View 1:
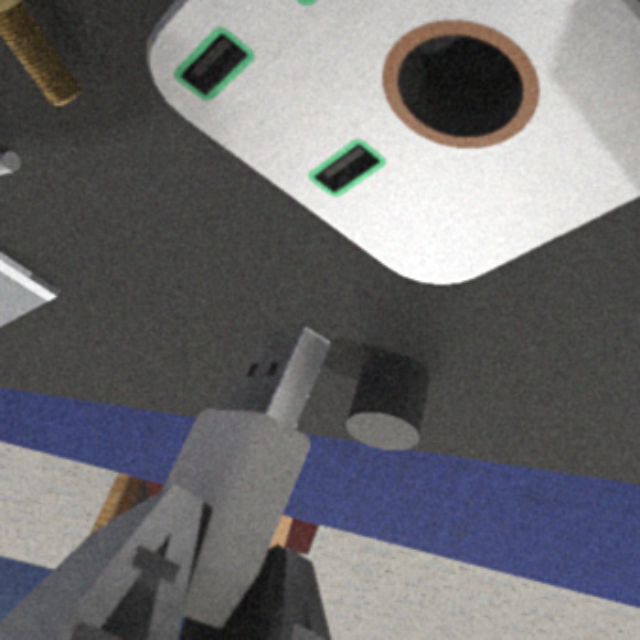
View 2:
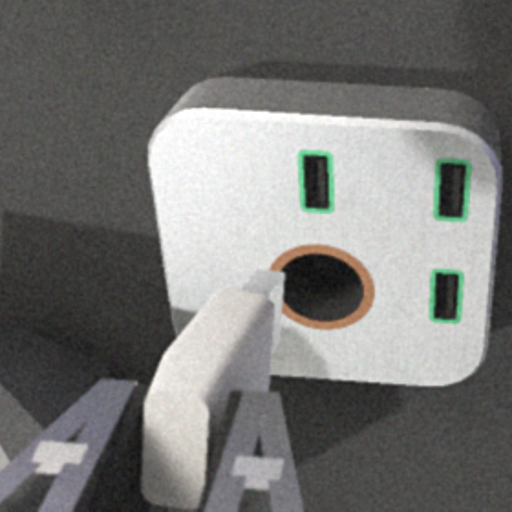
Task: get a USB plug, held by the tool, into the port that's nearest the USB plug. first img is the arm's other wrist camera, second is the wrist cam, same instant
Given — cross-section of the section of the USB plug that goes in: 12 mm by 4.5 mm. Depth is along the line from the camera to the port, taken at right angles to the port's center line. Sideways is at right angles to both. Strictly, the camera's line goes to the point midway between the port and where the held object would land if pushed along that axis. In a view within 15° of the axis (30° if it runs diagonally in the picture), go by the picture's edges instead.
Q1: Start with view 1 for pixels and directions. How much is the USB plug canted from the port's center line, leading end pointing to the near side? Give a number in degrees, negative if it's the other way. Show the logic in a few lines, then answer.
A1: If it were straight, the USB plug would be seen about 59° from end-on
It's seen about 74° from end-on
Its tail end leans 74 - 59 = 15° to the far side, so its leading end points to the near side
Final answer: 15
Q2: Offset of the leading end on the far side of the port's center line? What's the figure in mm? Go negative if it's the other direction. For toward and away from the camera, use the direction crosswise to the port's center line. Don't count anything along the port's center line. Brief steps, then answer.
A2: View 1: leading end at x=294, y=337, port at x=346, y=169
View 2: leading end at x=267, y=306, port at x=316, y=182
Let g be the gap along the axis, d the offset away from view 1's camera, and s the offset to the right in view 1
s ≈ 1.1 mm
In view 1 it looks 23.4 mm out along the axis: 0.72 g + 0.69 d = 23.4
In view 2 it looks 20.1 mm out along the axis: 0.58 g - 0.58 d + 0.57 s = 20.1
Solving: g = 33.0 mm, d = -0.5 mm
Final answer: -0.5
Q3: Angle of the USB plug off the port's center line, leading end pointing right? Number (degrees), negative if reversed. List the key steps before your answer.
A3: Leading end at x=294, y=337
20 mm back along its center line: x=226, y=488
If it were straight, that would be at x=242, y=482
The difference has a component of 14.1 px left
At about 8.61 px/mm, that's 14.1 / 8.61 = 1.6 mm
Its tail end leans asin(1.6 / 20) = 5° that way, so its leading end points right
Final answer: 5
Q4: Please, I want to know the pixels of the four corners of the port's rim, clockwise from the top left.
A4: x=312, y=176, x=359, y=142, x=382, y=161, x=334, y=193
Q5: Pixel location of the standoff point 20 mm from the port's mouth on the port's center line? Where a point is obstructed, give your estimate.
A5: x=312, y=262
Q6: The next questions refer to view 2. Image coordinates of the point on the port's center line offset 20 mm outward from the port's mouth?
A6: x=292, y=247
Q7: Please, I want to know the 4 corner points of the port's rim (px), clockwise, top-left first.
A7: x=302, y=153, x=328, y=155, x=329, y=209, x=305, y=208
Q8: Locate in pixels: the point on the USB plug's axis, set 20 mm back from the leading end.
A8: x=219, y=381
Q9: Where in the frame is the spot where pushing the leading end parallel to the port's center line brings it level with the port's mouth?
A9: x=312, y=186
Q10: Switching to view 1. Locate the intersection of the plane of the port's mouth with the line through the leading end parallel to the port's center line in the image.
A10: x=353, y=169
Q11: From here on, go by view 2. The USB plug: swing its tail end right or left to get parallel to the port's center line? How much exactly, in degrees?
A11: 7° right
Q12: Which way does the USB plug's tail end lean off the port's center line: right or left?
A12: left
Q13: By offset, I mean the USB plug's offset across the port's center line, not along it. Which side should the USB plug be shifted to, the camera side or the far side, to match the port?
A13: The camera side, 1.2 mm.
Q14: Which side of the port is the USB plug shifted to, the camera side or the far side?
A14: The far side, 1.2 mm.
